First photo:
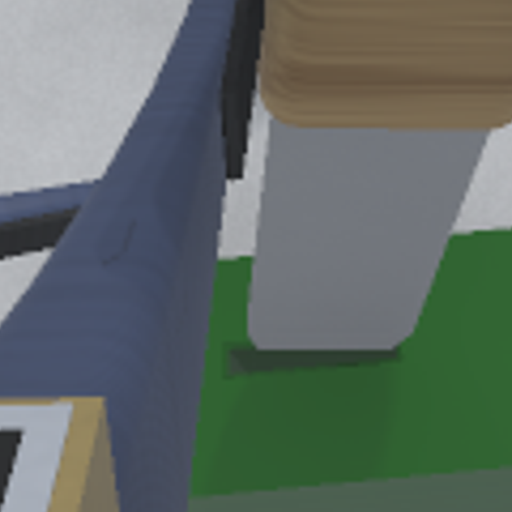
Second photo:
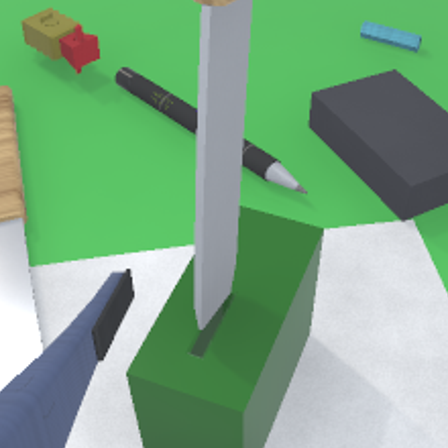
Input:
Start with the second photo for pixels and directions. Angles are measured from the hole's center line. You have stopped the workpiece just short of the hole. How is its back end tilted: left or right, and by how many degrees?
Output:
Right, 2.9°
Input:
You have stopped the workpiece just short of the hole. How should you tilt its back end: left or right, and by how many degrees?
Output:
Left, 2.9°
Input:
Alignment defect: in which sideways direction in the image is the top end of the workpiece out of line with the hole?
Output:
Right
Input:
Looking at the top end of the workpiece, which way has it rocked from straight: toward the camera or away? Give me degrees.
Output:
Away from the camera, 12.5°
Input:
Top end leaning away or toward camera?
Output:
away
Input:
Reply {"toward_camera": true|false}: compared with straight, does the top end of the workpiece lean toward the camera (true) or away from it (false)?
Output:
{"toward_camera": false}
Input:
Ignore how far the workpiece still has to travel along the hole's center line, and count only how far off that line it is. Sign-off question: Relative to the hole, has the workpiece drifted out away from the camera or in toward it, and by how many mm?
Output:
Out away from the camera, 1.7 mm
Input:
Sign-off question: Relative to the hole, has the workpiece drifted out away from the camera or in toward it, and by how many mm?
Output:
Out away from the camera, 1.7 mm
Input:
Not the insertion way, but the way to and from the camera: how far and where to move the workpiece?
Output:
1.7 mm closer to the camera
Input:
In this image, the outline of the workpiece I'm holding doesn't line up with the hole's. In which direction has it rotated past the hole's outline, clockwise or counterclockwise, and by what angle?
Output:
Clockwise, 2.8°.
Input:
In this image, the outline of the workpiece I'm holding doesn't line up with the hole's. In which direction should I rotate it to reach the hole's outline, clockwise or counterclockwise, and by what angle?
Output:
Counterclockwise, 2.8°.
